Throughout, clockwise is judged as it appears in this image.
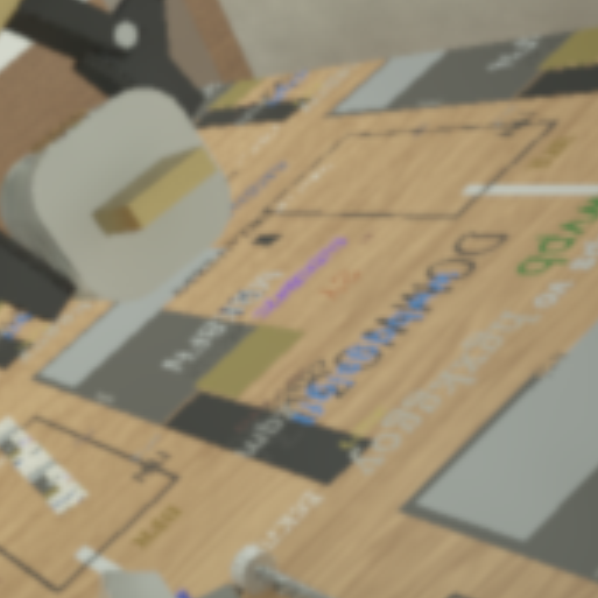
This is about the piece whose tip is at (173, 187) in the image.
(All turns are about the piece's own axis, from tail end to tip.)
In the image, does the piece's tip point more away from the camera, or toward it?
Toward
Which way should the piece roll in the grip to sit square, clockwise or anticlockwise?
Anticlockwise
